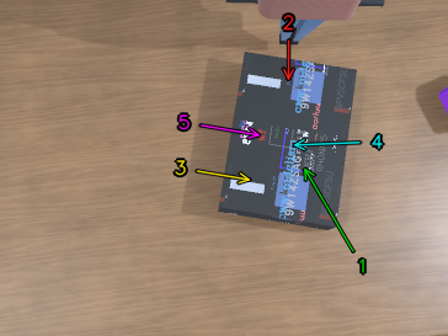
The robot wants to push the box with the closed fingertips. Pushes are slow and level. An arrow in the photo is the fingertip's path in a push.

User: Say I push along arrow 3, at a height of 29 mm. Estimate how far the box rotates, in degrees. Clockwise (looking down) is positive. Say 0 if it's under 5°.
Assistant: -16
